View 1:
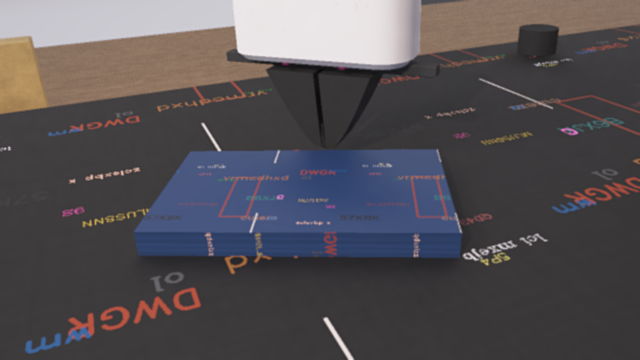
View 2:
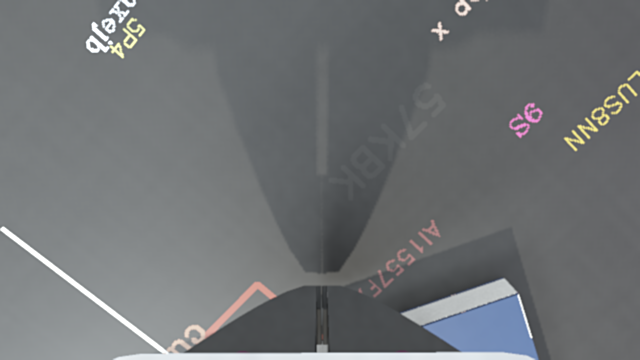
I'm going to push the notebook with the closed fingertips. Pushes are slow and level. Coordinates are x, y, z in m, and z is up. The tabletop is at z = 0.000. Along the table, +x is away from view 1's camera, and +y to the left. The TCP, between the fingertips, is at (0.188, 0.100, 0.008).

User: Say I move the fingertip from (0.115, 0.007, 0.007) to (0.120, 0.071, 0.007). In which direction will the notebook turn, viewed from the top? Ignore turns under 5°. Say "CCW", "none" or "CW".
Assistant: none
